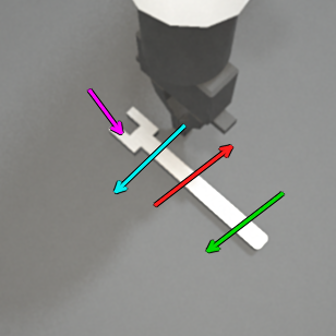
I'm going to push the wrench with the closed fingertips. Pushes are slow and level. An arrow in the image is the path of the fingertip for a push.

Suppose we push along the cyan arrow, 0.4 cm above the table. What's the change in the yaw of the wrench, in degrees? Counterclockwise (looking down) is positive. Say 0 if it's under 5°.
39
